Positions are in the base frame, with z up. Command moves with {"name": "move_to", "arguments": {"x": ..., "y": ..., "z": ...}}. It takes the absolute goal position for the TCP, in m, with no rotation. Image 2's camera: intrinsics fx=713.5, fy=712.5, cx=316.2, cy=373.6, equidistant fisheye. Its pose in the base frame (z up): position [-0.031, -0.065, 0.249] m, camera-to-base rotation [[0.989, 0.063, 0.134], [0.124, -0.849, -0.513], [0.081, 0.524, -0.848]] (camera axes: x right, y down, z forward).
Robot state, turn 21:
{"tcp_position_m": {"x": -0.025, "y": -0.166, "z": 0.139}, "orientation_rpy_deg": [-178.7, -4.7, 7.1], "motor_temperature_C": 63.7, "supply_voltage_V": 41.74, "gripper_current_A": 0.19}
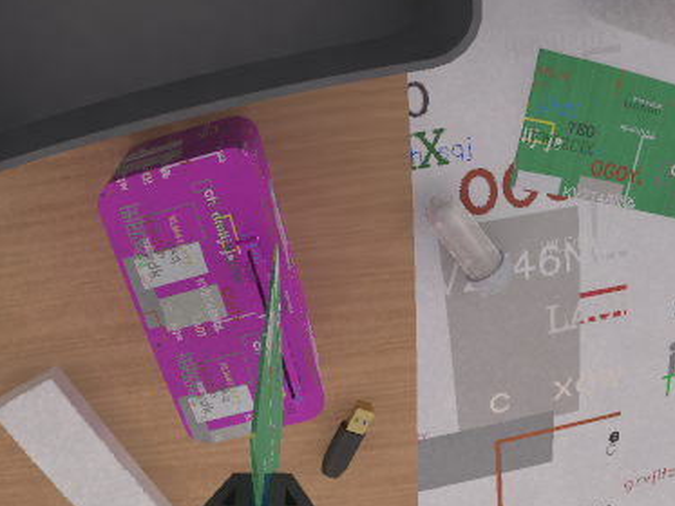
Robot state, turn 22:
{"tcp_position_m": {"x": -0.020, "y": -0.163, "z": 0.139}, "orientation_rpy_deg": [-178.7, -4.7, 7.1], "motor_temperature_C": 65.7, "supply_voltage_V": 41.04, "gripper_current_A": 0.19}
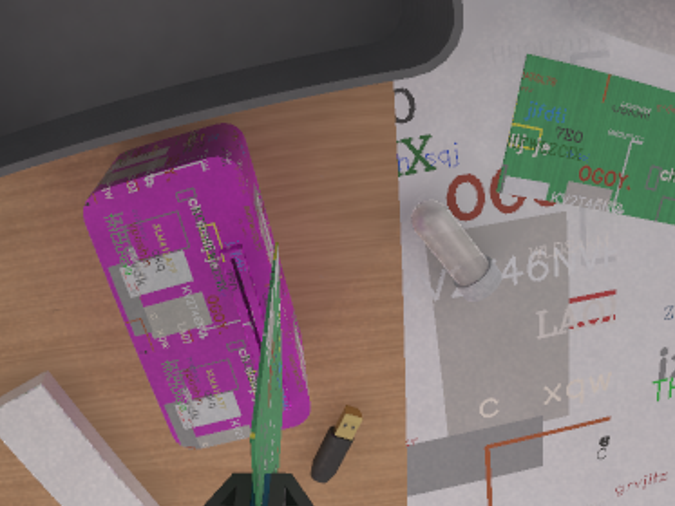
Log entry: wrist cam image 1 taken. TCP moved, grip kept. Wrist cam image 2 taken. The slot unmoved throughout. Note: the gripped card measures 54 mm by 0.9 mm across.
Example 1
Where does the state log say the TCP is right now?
{"x": -0.020, "y": -0.163, "z": 0.139}
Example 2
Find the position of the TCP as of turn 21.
{"x": -0.025, "y": -0.166, "z": 0.139}
